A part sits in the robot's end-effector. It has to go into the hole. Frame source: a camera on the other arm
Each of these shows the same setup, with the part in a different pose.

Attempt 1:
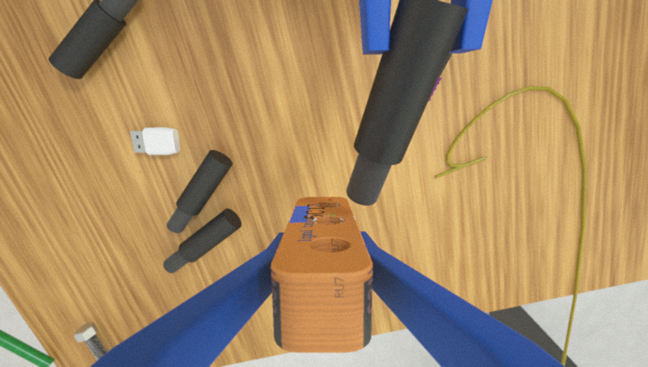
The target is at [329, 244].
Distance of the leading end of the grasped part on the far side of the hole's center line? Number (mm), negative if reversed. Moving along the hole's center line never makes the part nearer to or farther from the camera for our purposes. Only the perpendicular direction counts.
+23.8
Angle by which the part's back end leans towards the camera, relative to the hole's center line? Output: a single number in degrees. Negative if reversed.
+26
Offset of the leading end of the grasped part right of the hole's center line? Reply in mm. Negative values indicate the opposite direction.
+10.4
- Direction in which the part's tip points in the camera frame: [-0.21, 0.80, 0.56]

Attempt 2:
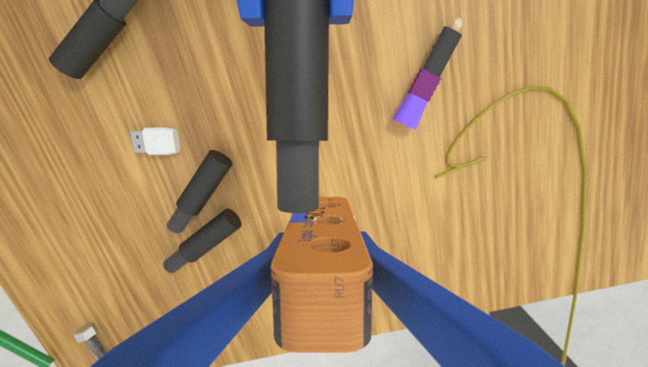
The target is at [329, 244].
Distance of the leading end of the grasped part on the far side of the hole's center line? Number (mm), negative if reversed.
-1.7
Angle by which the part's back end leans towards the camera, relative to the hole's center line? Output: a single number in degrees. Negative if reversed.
0
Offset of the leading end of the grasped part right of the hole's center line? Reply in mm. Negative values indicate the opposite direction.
-9.2
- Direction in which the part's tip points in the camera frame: [-0.01, 0.99, 0.14]

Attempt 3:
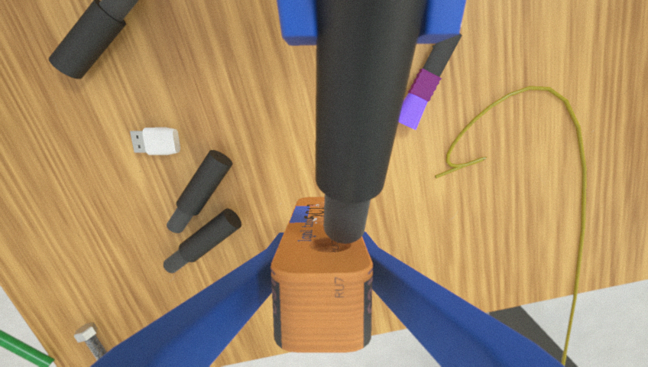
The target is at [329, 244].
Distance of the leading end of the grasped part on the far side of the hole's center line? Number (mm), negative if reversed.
-1.9
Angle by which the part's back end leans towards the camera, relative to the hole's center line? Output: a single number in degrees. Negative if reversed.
+34
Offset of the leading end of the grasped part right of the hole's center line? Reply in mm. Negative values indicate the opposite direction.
+4.2
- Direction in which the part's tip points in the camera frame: [-0.02, 0.74, 0.68]

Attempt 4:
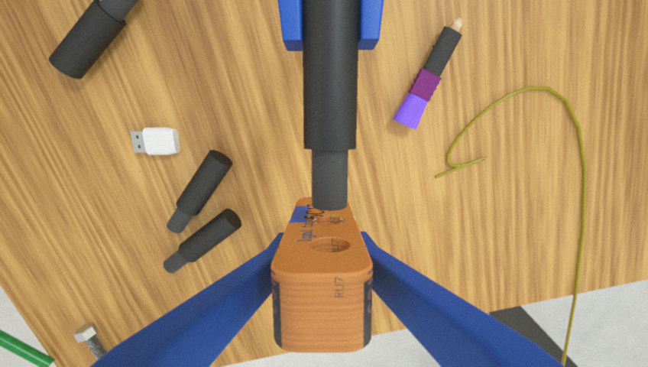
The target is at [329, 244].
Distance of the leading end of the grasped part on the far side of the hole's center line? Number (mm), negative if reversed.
+11.7
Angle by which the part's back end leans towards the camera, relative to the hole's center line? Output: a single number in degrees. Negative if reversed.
+2
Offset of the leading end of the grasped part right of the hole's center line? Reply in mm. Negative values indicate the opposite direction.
-0.1
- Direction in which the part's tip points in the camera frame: [0.00, 0.98, 0.18]

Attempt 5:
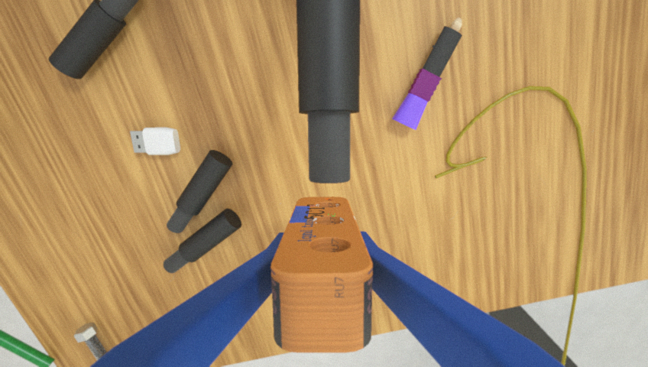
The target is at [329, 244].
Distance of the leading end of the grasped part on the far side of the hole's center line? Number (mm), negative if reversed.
0.0
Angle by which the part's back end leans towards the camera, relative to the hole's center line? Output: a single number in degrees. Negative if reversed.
0
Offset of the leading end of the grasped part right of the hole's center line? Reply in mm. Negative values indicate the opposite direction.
0.0
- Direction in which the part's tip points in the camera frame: [0.01, 0.99, 0.15]

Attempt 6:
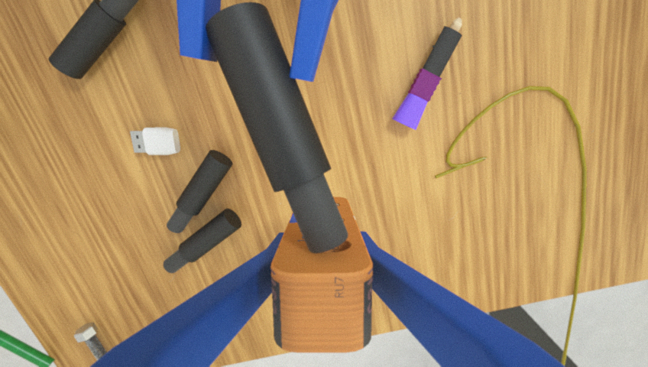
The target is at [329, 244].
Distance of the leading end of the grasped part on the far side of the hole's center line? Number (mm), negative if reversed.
-5.1
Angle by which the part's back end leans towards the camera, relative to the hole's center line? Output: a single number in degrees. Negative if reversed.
-1
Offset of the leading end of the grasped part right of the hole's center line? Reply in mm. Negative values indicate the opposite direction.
-0.3
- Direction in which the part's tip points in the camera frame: [0.38, 0.92, 0.11]

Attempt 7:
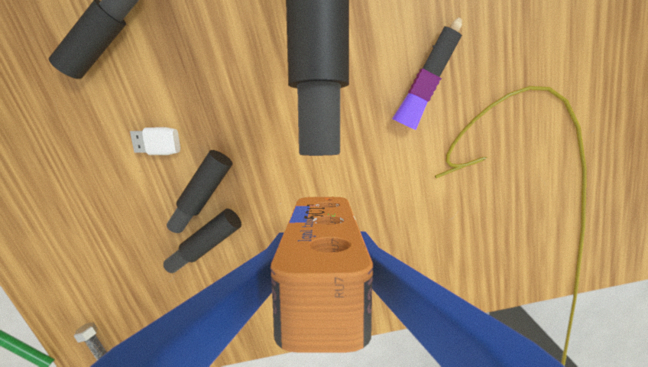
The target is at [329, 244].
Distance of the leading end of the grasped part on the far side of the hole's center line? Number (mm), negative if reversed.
+0.6
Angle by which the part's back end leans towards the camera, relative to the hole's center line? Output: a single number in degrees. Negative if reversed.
0
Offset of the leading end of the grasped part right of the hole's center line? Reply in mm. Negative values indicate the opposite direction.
-2.8
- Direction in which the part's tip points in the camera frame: [0.01, 0.99, 0.15]

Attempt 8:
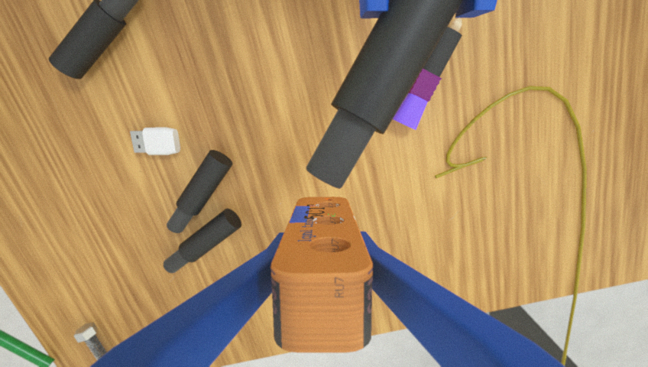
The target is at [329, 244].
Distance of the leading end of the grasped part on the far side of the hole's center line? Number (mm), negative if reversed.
-0.1
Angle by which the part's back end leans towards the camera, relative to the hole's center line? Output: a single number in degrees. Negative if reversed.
+1
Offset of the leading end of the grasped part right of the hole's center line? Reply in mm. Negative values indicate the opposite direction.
-1.8
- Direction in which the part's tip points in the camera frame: [-0.49, 0.86, 0.15]
